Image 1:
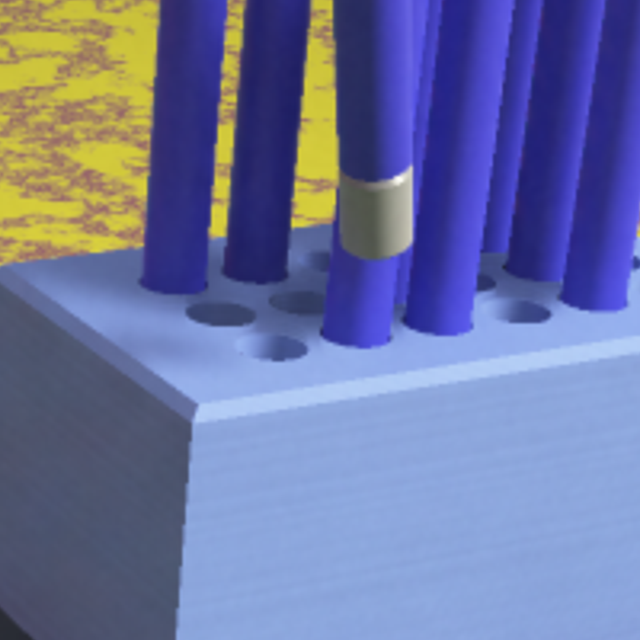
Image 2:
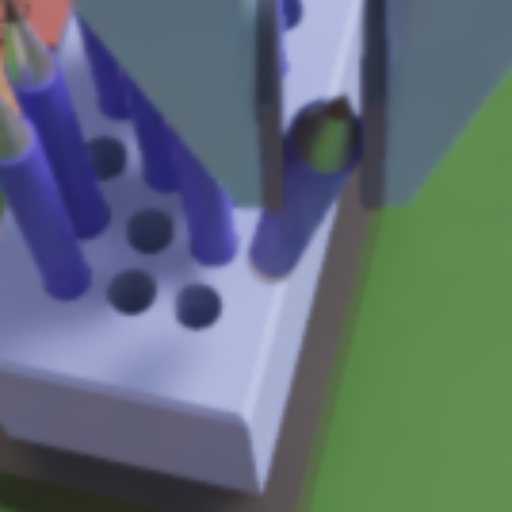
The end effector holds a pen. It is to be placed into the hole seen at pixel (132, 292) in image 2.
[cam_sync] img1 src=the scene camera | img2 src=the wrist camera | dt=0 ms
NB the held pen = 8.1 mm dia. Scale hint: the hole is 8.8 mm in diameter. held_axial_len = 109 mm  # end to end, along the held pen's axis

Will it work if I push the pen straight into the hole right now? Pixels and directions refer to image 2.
No. Tilt the pen's tail end 2.1° left and 17.5° away from the camera, pivoting on its bottom. Move the pen 24 mm left and 7 mm away from the camera. Then guide it straight in.
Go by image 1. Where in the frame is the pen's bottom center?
x=376, y=245
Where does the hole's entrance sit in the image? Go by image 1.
x=221, y=314
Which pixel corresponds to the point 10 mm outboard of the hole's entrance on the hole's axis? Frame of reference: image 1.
x=227, y=234
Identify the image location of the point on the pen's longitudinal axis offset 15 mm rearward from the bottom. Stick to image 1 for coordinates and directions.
x=374, y=128
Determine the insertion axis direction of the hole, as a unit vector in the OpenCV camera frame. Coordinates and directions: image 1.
[-0.05, 0.86, 0.51]
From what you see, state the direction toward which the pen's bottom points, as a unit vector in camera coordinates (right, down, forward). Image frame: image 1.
[0.11, 0.69, 0.71]
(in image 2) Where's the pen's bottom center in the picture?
x=271, y=260
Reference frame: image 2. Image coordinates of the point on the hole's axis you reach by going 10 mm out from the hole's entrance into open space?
x=124, y=268
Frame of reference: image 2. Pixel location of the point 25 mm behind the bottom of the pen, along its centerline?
x=281, y=237
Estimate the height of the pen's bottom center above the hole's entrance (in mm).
16
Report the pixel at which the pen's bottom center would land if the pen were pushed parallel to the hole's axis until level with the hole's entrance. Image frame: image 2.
x=274, y=298
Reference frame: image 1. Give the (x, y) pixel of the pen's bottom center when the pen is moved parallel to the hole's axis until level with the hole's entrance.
x=361, y=380
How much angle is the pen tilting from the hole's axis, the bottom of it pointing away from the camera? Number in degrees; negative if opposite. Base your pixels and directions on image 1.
16.3
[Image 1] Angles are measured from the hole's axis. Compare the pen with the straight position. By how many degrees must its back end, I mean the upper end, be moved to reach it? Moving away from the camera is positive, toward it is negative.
+16.3°
